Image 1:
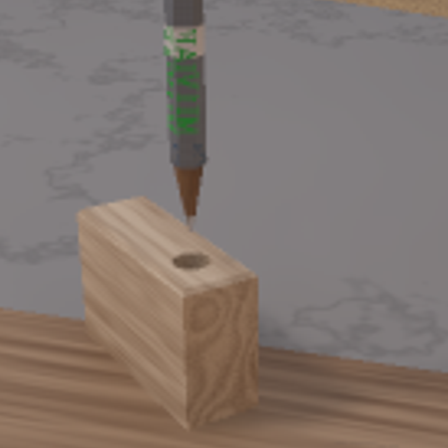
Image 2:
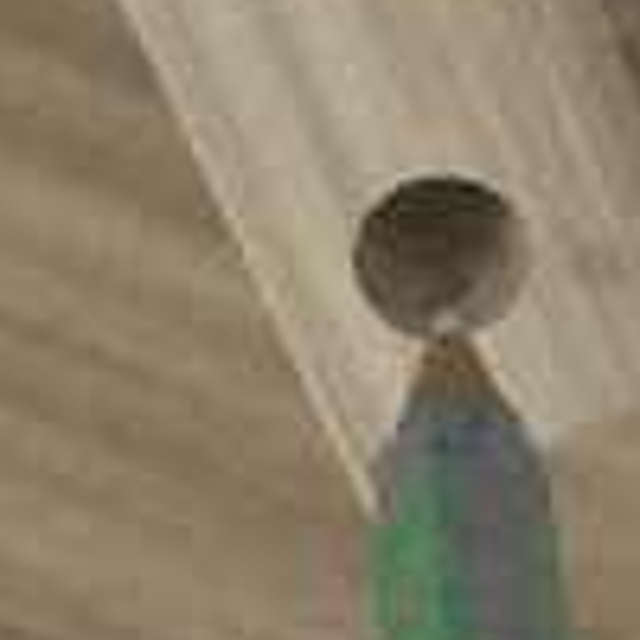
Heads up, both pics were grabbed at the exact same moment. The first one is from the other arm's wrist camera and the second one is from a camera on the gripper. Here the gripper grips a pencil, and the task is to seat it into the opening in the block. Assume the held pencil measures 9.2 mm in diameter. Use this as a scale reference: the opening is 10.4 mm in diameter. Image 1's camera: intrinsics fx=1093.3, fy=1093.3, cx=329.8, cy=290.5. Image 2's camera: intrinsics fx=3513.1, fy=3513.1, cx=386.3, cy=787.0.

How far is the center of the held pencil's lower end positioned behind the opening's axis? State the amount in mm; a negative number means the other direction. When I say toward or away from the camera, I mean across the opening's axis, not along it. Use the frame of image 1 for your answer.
0.3
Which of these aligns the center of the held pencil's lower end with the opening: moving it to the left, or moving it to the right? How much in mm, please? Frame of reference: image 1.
0.0 mm
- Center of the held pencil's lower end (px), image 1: (190, 231)
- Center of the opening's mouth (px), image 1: (191, 261)
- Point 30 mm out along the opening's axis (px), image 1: (188, 152)
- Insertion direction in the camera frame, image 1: [-0.03, 0.89, 0.45]
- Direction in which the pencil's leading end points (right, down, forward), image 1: [-0.03, 0.89, 0.45]
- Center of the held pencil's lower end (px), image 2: (446, 316)
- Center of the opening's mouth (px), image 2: (441, 259)
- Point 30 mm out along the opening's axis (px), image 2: (462, 500)
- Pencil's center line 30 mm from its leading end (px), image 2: (469, 575)
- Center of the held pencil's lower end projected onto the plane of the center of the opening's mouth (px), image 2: (441, 255)
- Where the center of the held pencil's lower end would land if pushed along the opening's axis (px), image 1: (191, 260)
